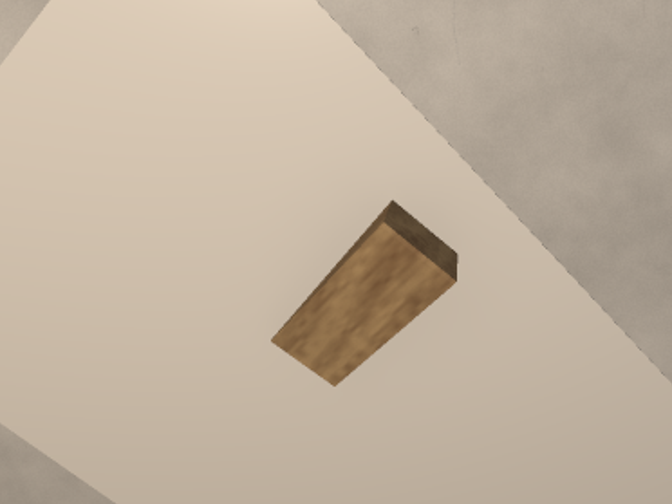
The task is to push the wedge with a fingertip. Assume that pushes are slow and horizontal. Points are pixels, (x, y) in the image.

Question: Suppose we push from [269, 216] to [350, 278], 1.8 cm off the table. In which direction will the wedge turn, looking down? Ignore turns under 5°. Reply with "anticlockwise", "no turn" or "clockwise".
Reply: no turn
